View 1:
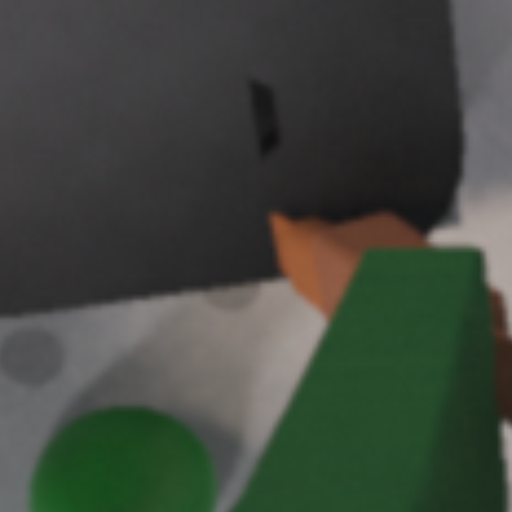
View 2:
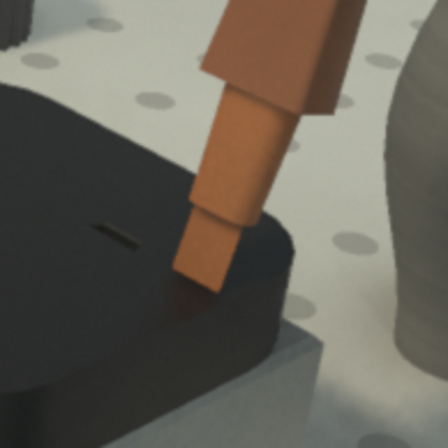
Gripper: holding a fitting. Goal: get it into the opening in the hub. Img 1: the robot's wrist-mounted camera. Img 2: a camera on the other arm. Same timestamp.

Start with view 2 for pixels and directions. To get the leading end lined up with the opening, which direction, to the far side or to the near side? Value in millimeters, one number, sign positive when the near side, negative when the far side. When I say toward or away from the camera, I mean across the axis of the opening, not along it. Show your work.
Leading end at (197, 279), opening at (116, 234)
Gap along the axis ≈ 0.3 mm
Pushed straight in, it lands at (197, 282)
Its miss has a component of 34.7 px to the near side
Scale that way ≈ 4.96 px/mm
Offset = 34.7 / 4.96 = 7.0 mm
So: -7.0
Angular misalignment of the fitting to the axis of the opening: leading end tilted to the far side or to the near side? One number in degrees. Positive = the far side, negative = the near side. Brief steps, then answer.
If it were straight, the fitting would be seen about 60° from end-on
It's seen about 74° from end-on
Its rear end leans 74 - 60 = 14° to the far side, so its leading end points to the near side
So: -14
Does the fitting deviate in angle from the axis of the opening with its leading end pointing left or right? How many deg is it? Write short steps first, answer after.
Leading end at (197, 279)
20 mm back along its center line: (268, 86)
If it were straight, that would be at (231, 92)
The difference has a component of 37.5 px right
At about 10.94 px/mm, that's 37.5 / 10.94 = 3.4 mm
Its rear end leans asin(3.4 / 20) = 10° that way, so its leading end points left
So: 10 degrees left
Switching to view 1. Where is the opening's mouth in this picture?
(266, 118)
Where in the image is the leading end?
(281, 240)
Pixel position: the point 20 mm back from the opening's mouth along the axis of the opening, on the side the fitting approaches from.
(280, 168)
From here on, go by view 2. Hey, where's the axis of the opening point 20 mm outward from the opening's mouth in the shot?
(143, 52)
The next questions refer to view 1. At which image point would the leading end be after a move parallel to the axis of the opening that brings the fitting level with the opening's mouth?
(281, 239)
